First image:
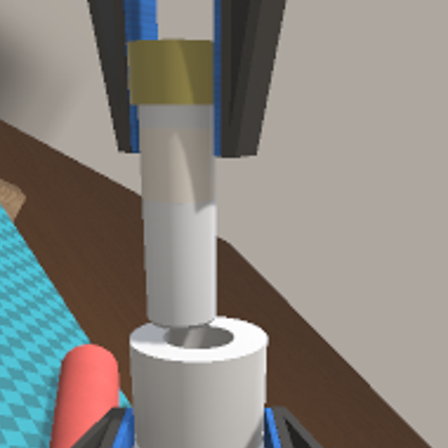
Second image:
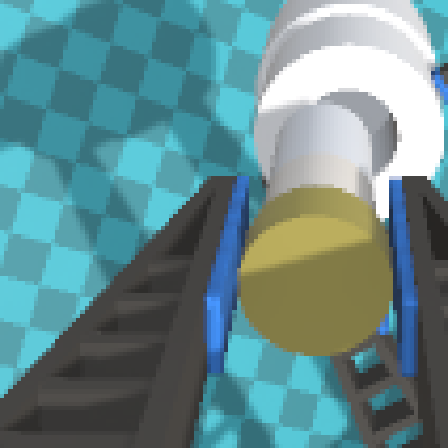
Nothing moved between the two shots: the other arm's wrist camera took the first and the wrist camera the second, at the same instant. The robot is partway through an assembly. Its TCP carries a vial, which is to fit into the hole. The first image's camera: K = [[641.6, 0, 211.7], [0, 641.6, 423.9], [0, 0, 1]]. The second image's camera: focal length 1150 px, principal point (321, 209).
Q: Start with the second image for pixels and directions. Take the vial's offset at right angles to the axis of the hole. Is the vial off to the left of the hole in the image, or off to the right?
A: It's off to the left.
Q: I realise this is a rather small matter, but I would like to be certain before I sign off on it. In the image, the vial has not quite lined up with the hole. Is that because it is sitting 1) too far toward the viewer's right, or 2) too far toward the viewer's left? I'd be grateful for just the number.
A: 2
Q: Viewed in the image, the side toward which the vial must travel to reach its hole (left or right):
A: Right
